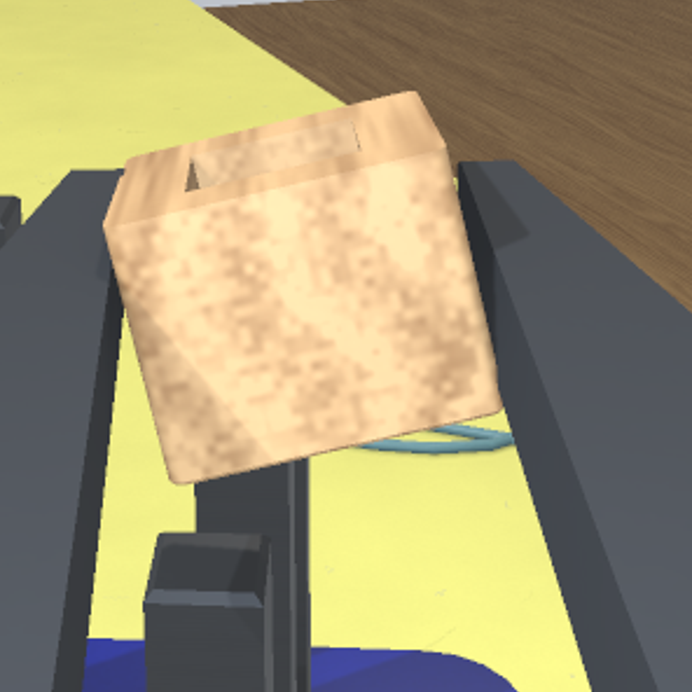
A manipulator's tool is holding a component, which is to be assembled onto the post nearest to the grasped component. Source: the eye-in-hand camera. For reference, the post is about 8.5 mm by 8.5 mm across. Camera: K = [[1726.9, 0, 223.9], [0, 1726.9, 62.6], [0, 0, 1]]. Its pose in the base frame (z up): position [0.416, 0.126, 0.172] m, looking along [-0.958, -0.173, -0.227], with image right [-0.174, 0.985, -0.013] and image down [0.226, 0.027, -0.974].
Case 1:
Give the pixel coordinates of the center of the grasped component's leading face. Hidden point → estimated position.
(330, 393)
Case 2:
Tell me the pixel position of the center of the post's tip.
(208, 561)
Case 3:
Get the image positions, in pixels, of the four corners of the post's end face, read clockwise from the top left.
(165, 531), (261, 534), (254, 592), (153, 589)
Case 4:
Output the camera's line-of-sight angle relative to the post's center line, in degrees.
56
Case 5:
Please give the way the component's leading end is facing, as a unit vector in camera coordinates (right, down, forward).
[0.24, 0.96, 0.14]
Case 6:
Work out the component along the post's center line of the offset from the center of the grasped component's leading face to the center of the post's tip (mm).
13.6
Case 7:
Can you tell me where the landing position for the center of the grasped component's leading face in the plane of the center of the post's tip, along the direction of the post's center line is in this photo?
(331, 560)
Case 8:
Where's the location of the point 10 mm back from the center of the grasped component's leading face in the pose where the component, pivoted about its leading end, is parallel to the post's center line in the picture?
(330, 262)
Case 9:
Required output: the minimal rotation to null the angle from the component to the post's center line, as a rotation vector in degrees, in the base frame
[-14, 8, 1]
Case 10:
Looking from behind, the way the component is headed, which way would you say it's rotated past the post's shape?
Counterclockwise.
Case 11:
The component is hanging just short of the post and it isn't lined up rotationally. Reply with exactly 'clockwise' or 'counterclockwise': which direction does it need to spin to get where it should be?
clockwise
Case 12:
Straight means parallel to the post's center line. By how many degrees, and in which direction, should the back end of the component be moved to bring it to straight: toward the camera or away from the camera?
10°, toward the camera
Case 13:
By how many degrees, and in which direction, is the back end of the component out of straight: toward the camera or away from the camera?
10°, away from the camera
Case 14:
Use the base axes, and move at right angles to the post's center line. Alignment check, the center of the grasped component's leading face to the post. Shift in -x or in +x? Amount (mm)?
1.3 mm +x
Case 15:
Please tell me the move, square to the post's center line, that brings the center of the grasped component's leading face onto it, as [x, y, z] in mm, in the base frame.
[1.3, -8.8, -0.1]
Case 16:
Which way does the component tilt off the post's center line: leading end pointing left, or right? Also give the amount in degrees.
13° right
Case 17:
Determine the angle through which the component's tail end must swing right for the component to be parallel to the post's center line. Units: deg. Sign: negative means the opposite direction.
13
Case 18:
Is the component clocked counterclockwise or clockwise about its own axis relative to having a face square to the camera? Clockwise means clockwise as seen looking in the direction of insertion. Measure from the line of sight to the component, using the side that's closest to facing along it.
Clockwise
